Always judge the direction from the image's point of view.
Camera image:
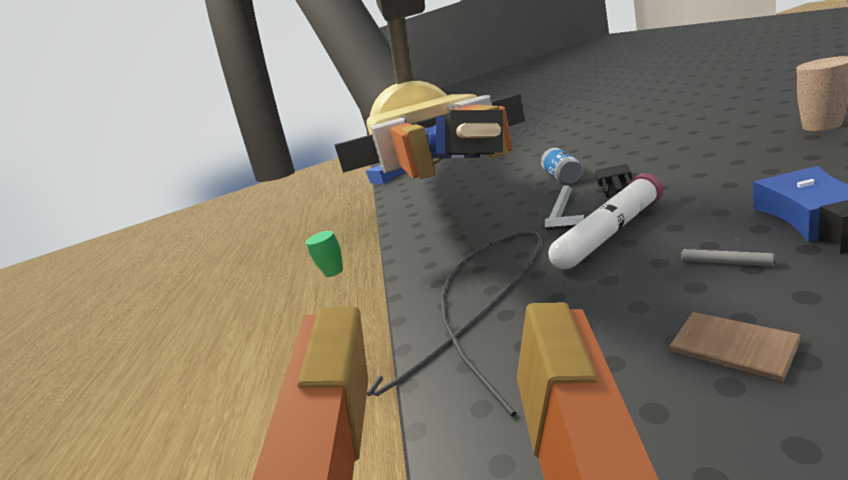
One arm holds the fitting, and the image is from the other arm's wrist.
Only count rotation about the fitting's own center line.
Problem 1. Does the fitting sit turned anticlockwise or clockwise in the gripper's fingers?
Clockwise
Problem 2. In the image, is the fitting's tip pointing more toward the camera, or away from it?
Toward
